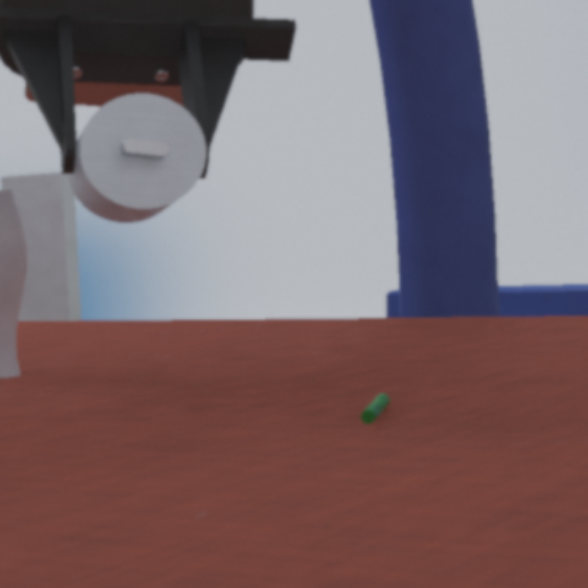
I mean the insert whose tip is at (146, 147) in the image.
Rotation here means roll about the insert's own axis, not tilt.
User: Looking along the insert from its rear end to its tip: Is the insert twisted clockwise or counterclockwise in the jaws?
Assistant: Counterclockwise
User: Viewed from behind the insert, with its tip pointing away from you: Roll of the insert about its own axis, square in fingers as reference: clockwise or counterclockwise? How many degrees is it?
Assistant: 4° counterclockwise
